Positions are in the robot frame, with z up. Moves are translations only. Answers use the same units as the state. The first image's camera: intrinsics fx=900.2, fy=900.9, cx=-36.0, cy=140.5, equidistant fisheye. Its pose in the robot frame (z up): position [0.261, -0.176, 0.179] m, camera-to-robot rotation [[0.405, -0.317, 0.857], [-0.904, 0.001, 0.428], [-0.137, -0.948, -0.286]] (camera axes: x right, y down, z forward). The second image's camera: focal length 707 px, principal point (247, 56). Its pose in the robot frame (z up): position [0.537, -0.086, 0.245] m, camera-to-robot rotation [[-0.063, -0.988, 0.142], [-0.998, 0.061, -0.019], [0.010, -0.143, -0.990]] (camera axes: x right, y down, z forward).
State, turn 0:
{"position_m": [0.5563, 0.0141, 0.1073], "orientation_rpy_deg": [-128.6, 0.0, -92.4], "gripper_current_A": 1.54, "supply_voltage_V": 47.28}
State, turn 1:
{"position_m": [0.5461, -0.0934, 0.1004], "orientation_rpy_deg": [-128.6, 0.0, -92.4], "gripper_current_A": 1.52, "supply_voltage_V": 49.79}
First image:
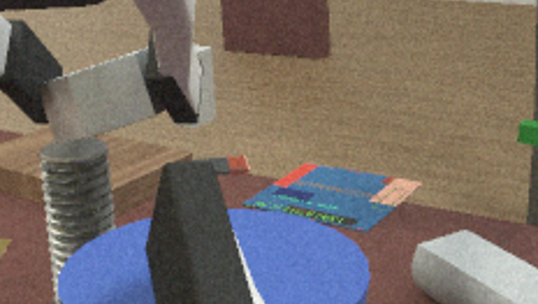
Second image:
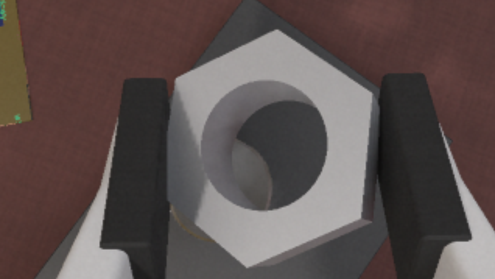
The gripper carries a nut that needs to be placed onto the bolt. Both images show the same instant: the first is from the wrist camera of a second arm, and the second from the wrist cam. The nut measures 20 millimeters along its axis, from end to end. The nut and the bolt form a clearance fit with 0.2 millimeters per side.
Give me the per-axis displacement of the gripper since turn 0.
[-0.0102, -0.1075, -0.0069]
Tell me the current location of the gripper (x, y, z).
[0.5461, -0.0934, 0.1004]
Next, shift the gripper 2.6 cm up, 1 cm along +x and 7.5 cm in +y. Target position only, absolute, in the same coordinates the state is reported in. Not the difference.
[0.5561, -0.0184, 0.1264]
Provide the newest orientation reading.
[-128.6, 0.0, -92.4]
